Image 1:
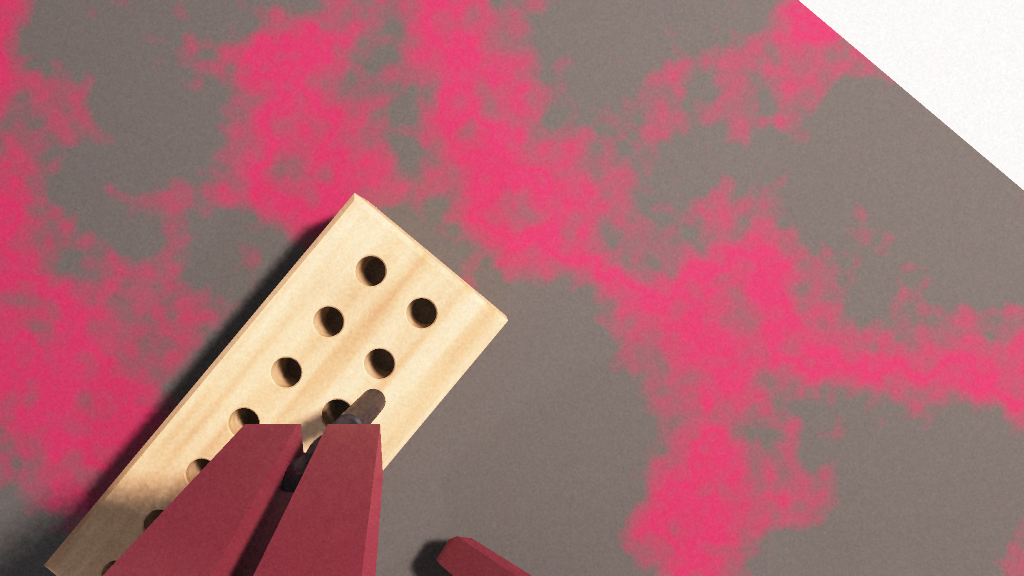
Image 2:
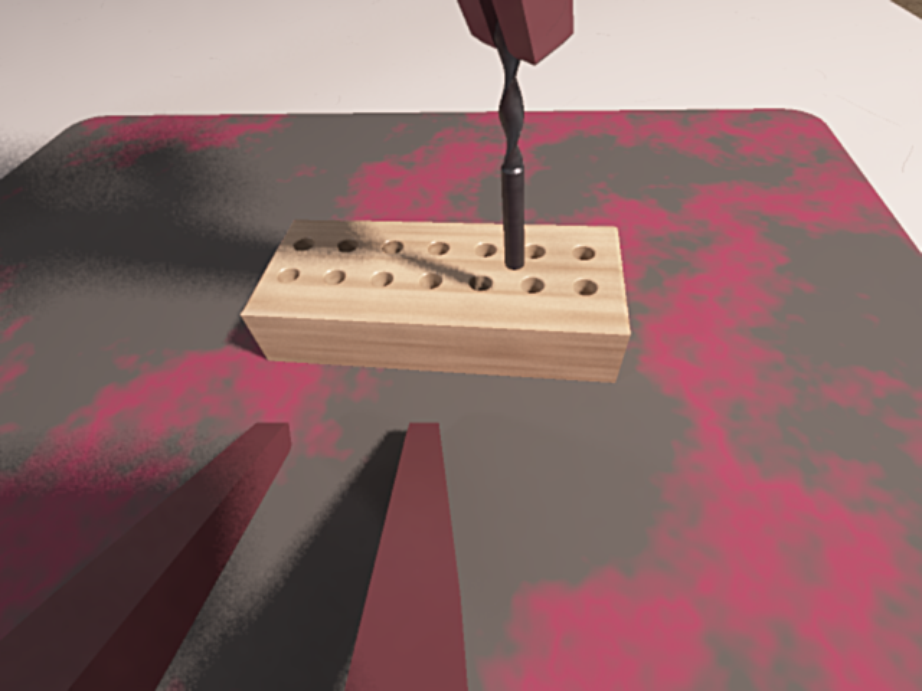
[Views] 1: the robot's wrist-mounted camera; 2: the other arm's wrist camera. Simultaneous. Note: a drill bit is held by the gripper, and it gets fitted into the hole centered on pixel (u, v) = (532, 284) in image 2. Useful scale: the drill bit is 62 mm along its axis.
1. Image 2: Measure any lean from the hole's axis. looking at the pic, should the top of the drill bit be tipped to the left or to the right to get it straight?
right

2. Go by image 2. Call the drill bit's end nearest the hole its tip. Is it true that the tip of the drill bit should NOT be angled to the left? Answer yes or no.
no

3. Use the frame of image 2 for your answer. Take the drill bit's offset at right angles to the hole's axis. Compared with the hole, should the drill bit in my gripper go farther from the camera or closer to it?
It should go farther from the camera.

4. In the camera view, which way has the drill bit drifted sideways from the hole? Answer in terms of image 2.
To the left

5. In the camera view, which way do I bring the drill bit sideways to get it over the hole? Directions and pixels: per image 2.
To the right
